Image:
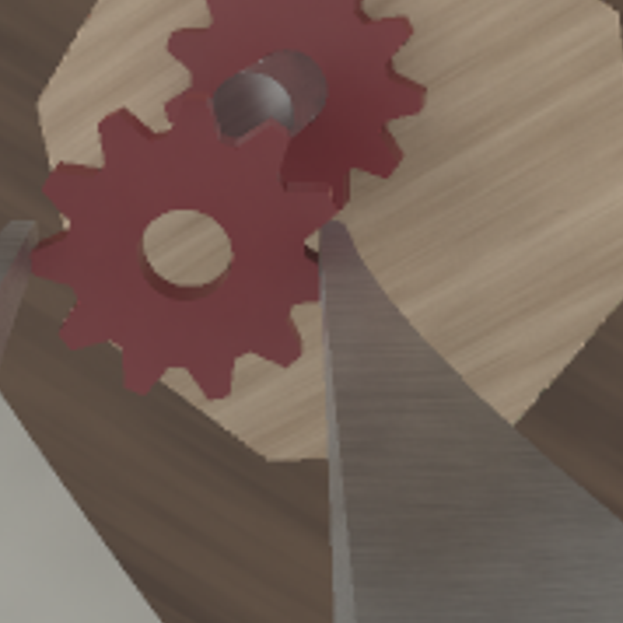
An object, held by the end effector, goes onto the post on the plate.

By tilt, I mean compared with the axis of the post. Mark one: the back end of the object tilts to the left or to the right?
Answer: right

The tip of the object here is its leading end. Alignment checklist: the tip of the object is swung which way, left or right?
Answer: left

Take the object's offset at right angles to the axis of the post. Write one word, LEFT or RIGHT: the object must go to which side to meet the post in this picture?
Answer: RIGHT

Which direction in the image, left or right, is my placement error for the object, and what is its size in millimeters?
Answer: Left, 7 mm

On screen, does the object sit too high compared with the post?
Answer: No

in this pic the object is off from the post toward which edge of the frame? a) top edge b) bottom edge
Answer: b
